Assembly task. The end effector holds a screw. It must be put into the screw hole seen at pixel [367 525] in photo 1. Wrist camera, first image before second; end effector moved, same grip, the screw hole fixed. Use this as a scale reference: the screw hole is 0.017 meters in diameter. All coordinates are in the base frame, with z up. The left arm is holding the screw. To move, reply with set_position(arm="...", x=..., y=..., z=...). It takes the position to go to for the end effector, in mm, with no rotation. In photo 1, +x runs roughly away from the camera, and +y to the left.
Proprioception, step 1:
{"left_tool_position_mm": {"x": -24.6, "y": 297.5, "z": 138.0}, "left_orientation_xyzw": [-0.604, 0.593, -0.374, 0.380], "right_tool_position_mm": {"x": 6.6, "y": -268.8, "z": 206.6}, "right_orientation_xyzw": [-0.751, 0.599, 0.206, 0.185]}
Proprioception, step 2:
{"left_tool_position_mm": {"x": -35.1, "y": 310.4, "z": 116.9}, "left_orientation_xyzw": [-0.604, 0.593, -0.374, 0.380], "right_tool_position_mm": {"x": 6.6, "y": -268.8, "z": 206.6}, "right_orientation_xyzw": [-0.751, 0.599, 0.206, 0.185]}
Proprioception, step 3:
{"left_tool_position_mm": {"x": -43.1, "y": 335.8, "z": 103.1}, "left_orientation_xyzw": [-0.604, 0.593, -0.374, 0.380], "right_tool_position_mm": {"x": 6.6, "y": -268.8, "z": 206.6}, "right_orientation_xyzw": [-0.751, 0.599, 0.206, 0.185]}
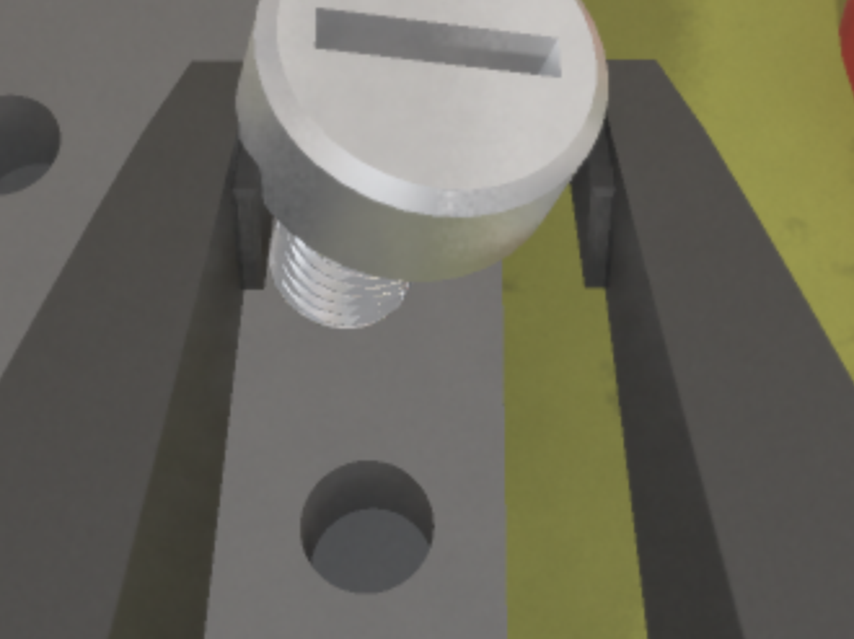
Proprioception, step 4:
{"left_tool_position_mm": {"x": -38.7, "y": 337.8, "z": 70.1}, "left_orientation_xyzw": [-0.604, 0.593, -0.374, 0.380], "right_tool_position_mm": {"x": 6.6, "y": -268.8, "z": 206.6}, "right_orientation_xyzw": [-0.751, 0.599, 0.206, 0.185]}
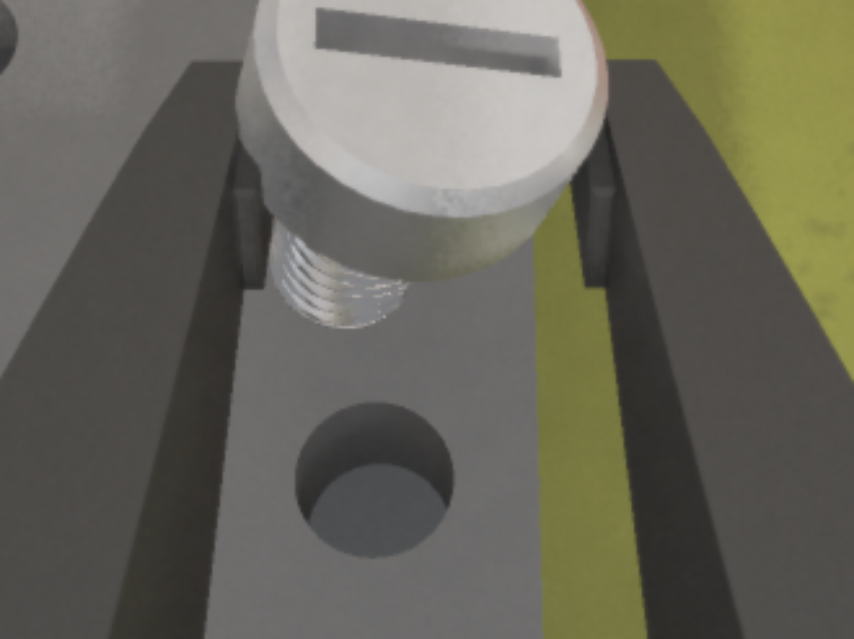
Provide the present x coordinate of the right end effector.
6.6
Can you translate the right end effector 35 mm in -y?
set_position(arm="right", x=6.6, y=-303.8, z=206.6)
